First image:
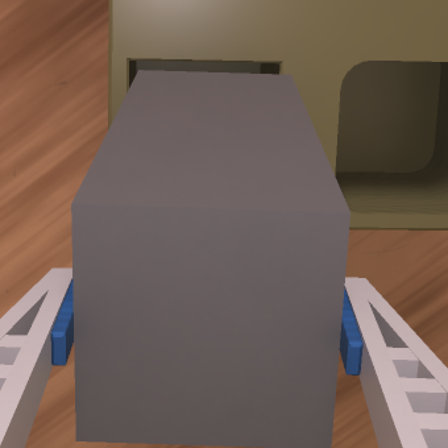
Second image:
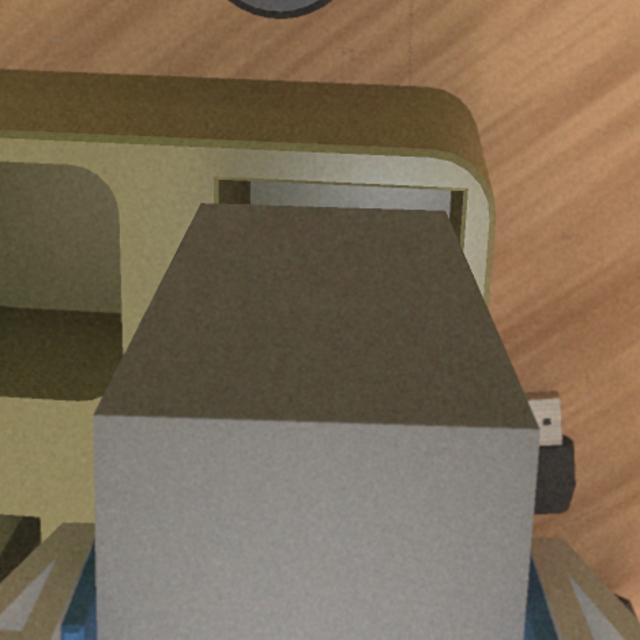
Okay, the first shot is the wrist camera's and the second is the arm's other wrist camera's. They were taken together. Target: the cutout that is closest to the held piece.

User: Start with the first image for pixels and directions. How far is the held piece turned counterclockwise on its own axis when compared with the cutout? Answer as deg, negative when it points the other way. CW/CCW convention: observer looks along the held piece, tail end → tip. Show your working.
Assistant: Across its tip, its midline runs from [138, 142] to [287, 147]
Matched to the cutout, that would run from [138, 142] to [287, 147]
So it's rolled about 0°
Answer: 0
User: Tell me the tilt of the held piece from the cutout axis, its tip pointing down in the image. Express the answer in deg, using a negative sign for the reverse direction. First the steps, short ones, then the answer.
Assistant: Tip at [212, 145]
50 mm back along its center line: [210, 221]
If it were straight, that would be at [226, 205]
The difference has a component of 16.4 px down in the image
At about 4.64 px/mm, that's 16.4 / 4.64 = 3.5 mm
Its tail end leans asin(3.5 / 50) = 4° that way, so its tip points up in the image
Answer: -4
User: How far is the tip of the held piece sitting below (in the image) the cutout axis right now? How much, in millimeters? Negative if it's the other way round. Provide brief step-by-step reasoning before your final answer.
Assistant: Tip at [212, 145], cutout at [203, 136]
Gap along the axis ≈ 10.6 mm
Pushed straight in, it lands at [210, 135]
Its miss has a component of 0.0 px up in the image
Scale that way ≈ 3.39 px/mm
Offset = 0.0 / 3.39 = 0.0 mm
Answer: 0.0
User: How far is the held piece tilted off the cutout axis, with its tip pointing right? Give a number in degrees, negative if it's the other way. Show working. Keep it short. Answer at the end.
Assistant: Tip at [212, 145]
50 mm back along its center line: [210, 221]
If it were straight, that would be at [226, 205]
The difference has a component of 15.9 px left
At about 4.86 px/mm, that's 15.9 / 4.86 = 3.3 mm
Its tail end leans asin(3.3 / 50) = 4° that way, so its tip points right
Answer: 4
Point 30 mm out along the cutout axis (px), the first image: [208, 164]
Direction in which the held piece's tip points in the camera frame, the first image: [0.01, -0.25, 0.97]
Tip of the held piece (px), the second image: [319, 323]
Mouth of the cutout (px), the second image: [336, 301]
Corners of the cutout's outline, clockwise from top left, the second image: [217, 180], [463, 192], [448, 415], [217, 401]
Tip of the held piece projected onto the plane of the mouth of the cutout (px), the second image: [323, 300]
